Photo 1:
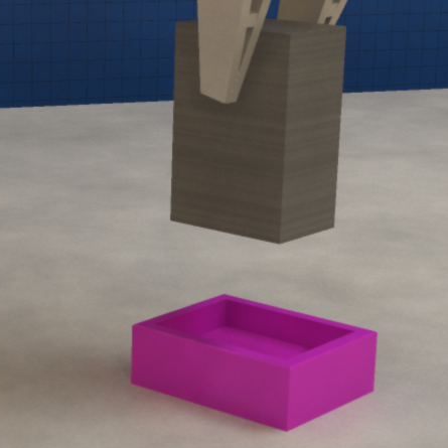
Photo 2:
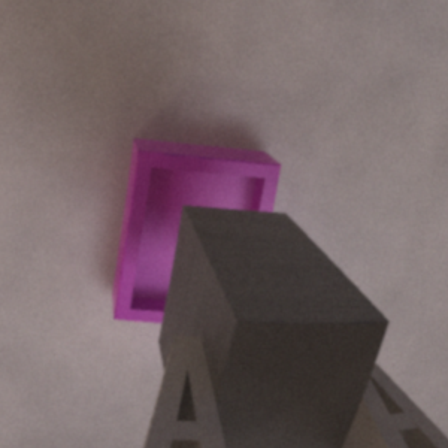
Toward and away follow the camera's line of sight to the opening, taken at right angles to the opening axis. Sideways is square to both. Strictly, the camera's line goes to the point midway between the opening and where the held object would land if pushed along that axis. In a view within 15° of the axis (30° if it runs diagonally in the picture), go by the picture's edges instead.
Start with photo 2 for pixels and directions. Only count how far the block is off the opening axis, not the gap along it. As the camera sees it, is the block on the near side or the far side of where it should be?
the near side
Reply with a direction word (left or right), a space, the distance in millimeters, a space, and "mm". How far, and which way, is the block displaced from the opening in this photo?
right 2 mm
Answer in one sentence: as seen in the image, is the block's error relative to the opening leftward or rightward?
Its error is rightward.
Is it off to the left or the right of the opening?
right
